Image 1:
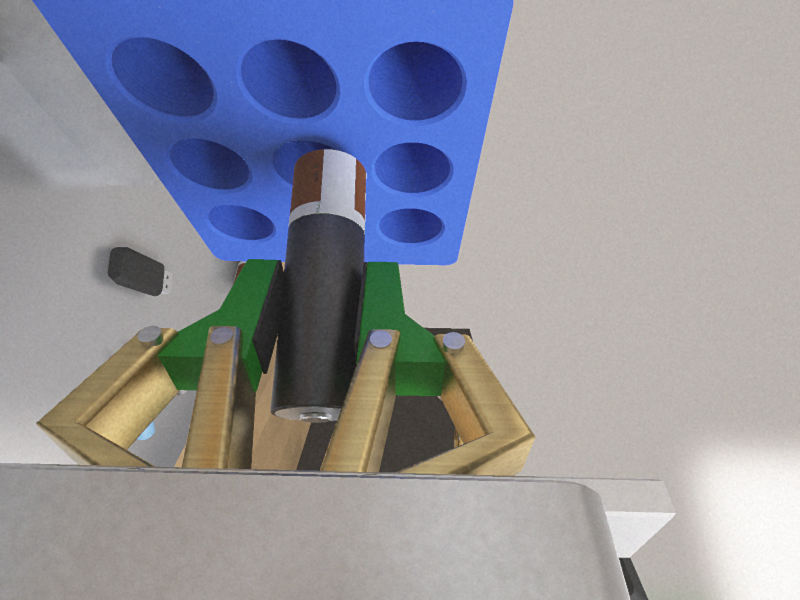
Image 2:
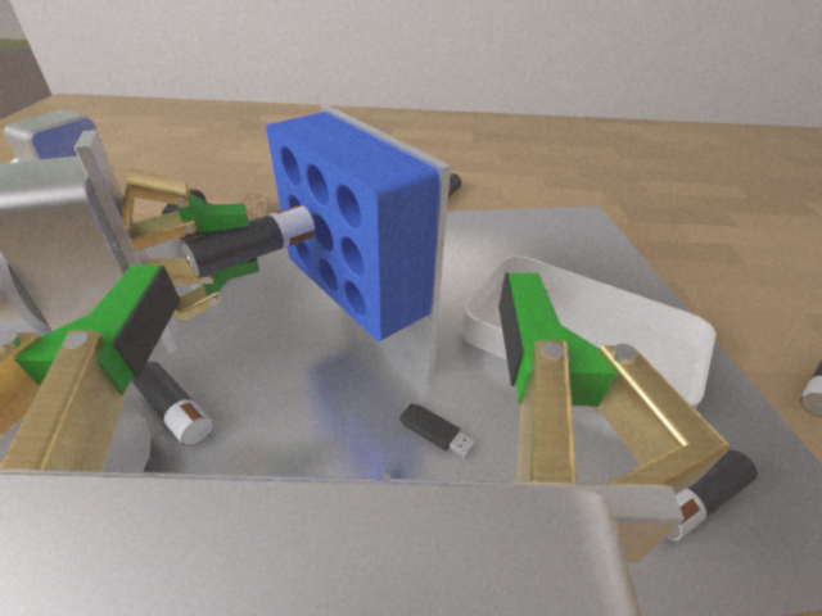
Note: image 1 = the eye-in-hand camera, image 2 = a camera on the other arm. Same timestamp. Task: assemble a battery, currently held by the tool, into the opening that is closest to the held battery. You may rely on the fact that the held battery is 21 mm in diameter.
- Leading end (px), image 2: (305, 221)
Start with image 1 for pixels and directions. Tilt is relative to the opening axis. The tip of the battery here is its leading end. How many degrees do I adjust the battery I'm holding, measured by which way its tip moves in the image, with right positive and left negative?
2°
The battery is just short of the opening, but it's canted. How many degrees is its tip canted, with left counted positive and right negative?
+2°
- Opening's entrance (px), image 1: (310, 170)
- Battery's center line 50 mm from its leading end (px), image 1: (320, 334)
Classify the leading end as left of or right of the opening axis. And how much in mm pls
Right, 5.9 mm
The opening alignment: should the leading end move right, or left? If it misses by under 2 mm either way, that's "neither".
Left
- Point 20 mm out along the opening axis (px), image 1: (303, 223)
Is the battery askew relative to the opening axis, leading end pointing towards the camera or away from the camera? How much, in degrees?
Towards, 1°
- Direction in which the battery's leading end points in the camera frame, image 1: [-0.01, -0.92, 0.40]
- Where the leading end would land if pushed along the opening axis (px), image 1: (332, 155)
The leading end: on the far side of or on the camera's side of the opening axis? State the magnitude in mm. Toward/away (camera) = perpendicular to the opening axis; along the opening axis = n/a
Camera's side, 8.3 mm
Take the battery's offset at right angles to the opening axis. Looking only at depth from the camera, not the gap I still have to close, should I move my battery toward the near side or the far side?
Toward the far side.
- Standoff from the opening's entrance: 6.5 mm
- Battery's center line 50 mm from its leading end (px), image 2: (226, 247)
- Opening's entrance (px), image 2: (322, 233)
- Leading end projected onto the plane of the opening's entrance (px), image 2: (315, 218)
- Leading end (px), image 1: (330, 172)
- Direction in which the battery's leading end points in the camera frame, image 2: [0.75, -0.39, 0.53]
